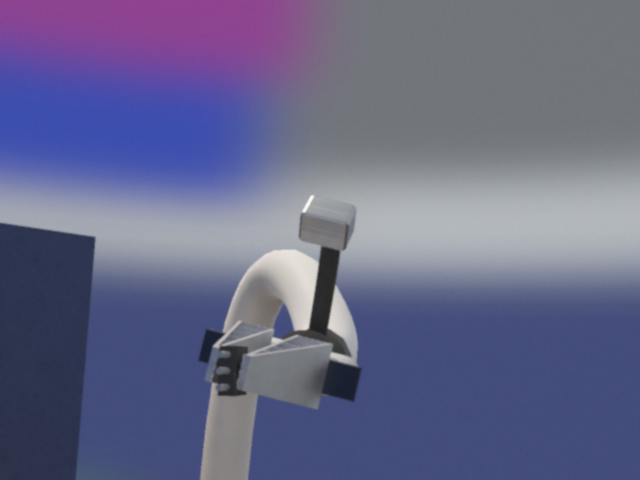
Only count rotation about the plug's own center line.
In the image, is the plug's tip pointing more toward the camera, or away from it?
toward
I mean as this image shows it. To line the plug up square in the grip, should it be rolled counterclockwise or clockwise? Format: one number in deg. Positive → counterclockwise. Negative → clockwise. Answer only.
-13
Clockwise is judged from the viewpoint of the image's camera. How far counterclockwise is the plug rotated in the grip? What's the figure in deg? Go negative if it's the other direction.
+13
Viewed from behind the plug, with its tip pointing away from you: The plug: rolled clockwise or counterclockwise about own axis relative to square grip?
clockwise
